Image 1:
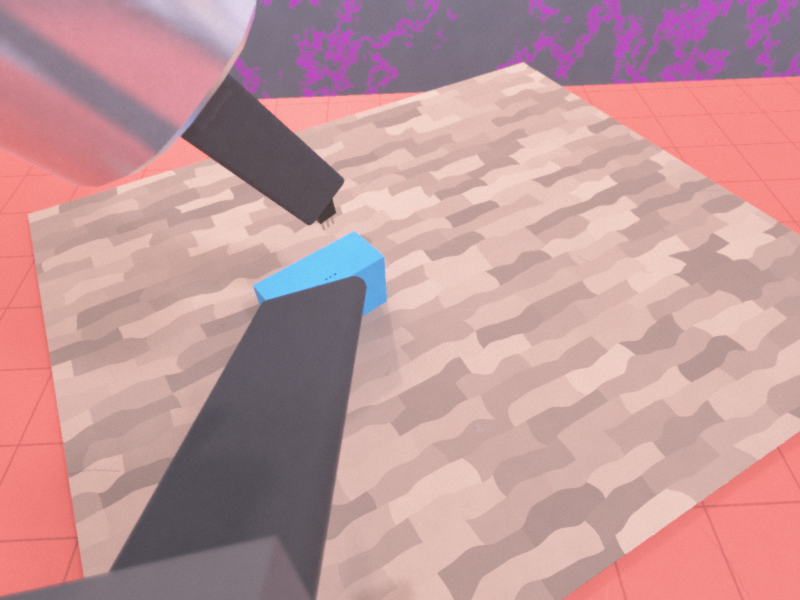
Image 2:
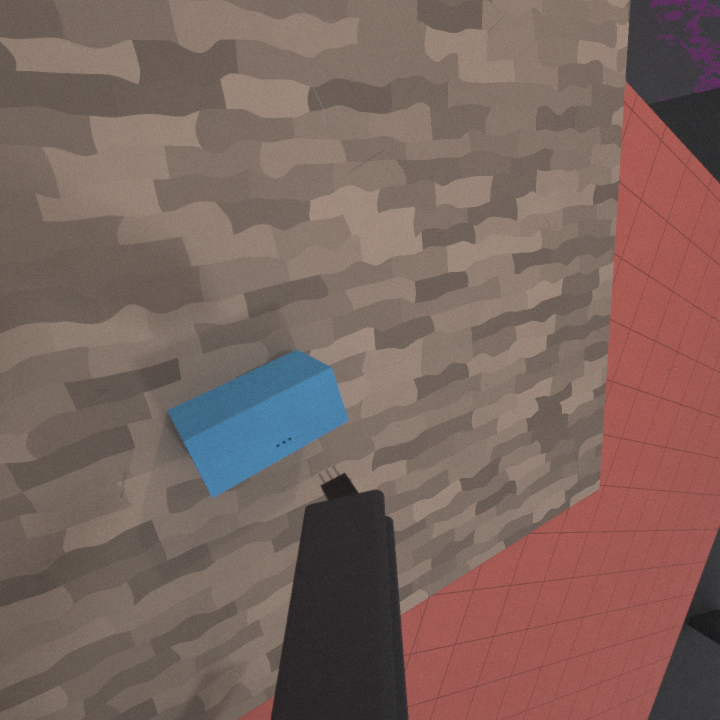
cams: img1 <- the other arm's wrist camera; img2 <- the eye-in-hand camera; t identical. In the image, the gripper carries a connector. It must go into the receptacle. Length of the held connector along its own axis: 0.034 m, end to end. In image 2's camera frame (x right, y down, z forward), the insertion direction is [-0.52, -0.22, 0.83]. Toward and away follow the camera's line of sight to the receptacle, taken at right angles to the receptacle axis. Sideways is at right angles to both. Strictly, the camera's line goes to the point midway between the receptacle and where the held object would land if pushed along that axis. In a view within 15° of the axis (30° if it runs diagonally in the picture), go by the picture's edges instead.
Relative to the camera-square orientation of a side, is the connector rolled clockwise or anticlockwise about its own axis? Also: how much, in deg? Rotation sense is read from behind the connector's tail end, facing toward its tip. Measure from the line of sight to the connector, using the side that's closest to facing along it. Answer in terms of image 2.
Clockwise, 8°
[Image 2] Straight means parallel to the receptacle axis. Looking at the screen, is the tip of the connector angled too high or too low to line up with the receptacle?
Too high
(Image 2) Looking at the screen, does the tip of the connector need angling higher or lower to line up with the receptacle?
Lower
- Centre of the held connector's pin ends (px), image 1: (328, 226)
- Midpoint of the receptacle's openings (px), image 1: (330, 276)
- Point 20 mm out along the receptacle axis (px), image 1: (325, 245)
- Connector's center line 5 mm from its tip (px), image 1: (326, 219)
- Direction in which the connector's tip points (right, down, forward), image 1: [0.07, 0.52, 0.85]
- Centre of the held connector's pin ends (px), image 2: (326, 470)
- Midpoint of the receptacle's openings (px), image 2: (283, 442)
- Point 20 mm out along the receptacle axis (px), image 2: (306, 464)
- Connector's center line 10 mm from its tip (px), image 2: (338, 489)
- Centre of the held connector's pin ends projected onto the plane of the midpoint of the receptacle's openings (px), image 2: (291, 438)
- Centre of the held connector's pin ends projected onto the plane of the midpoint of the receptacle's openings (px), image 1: (336, 273)
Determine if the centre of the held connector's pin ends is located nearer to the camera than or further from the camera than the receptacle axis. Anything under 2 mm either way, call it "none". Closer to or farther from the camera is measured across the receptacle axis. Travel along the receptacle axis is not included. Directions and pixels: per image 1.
none
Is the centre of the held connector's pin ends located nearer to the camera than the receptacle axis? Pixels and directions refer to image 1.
No
